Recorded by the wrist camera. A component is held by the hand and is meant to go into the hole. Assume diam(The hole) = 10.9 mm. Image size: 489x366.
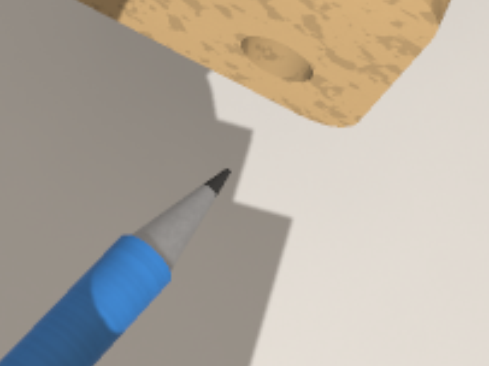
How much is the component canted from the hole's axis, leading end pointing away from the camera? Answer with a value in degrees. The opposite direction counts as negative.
10
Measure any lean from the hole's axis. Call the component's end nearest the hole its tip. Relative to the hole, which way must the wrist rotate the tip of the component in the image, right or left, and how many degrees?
Left, 15 degrees
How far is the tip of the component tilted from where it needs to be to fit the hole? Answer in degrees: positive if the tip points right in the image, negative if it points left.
+15°
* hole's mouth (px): (276, 59)
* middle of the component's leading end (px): (228, 170)
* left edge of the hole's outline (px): (241, 41)
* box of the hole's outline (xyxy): [240, 36, 312, 82]
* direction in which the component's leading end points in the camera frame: [0.57, -0.62, 0.54]
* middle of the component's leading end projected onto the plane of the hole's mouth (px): (282, 61)
